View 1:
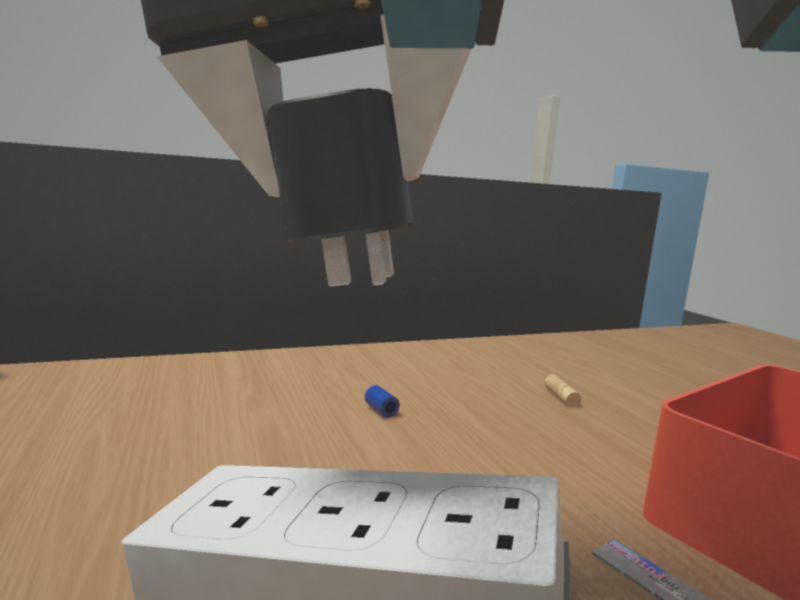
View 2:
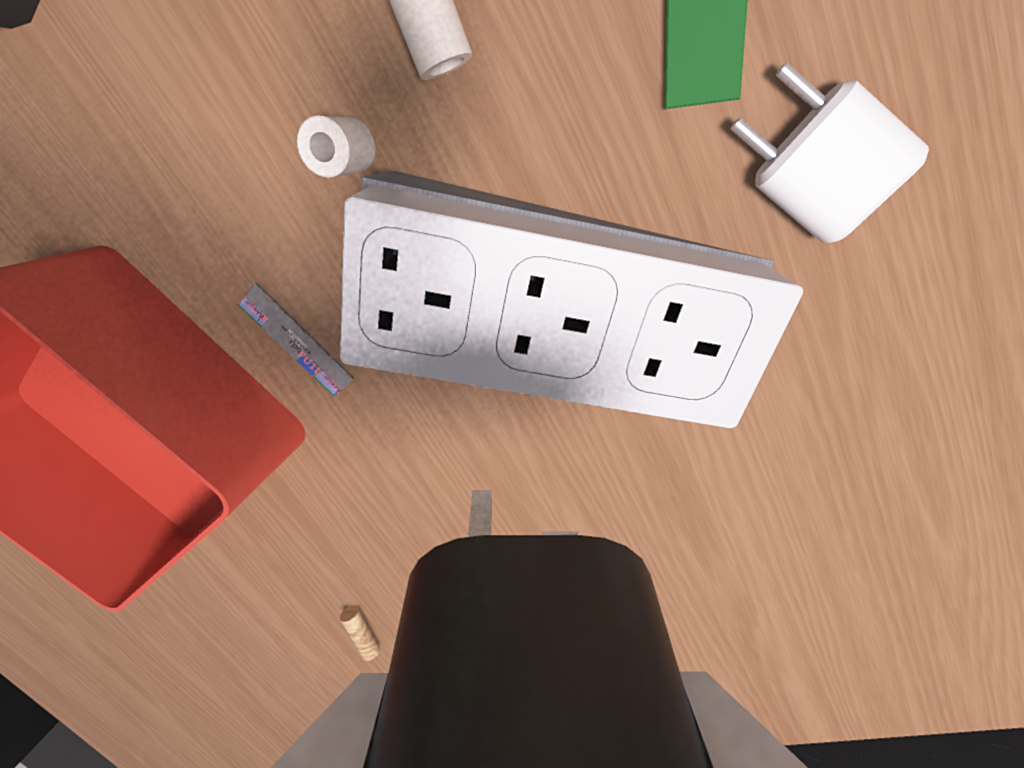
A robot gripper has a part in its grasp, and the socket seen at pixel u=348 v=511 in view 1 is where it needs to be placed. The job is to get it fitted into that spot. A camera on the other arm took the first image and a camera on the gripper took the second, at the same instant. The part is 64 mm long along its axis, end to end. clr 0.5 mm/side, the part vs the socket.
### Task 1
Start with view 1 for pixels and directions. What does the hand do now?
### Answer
Roll the part 11° clockwise, as seen from its back end. Move the part 16.4 mm left and 14.9 mm to the near side. Then push it straight in.
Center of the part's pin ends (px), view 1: (359,282)
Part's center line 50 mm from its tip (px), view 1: (340,146)
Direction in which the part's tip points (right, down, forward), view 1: [0.13, 0.98, 0.15]
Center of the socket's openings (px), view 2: (555,321)
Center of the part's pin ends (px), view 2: (526,536)
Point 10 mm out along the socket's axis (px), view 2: (557,332)
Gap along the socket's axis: 82.0 mm
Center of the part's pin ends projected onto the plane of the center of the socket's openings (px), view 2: (520,368)
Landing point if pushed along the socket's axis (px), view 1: (387,483)
